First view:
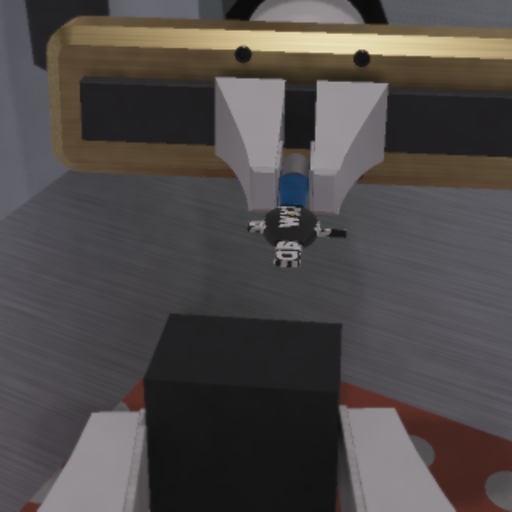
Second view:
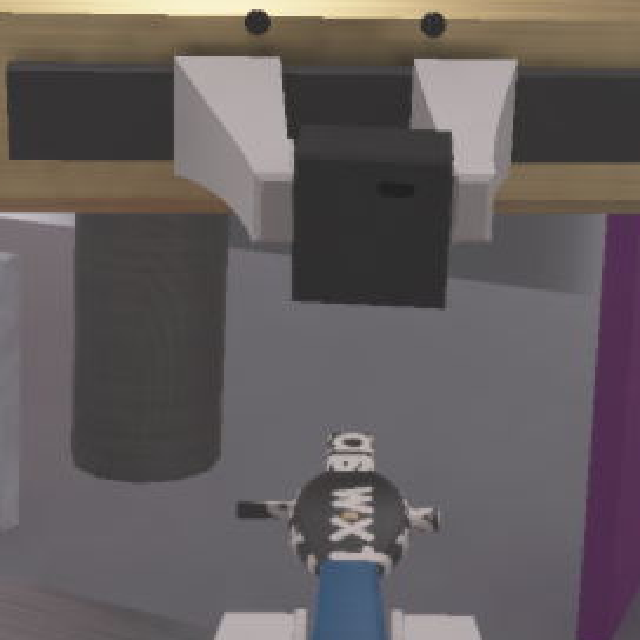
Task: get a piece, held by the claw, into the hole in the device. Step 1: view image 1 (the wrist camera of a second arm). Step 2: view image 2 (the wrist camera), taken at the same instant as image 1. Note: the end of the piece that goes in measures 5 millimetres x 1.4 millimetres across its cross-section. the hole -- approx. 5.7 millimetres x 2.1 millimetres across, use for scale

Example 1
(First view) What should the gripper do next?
Tilt the piece's rear end 3° right, pivoting on its tip. Shift the piece 5.9 mm left and 12.3 mm toward the camera. Then push it straight in.
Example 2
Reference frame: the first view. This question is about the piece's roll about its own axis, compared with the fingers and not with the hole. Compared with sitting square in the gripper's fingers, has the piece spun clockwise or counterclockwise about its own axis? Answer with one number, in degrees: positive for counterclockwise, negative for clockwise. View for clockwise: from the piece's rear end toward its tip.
0
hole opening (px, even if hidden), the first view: (231, 346)
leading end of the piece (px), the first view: (287, 263)
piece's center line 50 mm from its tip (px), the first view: (295, 170)
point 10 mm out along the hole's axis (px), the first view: (241, 308)
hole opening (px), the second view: (395, 190)
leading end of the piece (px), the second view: (350, 438)
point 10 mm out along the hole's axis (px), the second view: (394, 212)
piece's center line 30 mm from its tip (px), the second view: (348, 602)
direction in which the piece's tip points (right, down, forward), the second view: [0.01, -0.31, 0.95]
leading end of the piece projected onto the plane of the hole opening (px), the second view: (369, 275)
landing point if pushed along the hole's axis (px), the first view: (256, 430)
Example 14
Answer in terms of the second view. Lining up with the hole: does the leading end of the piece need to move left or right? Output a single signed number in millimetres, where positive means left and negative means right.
-2.7
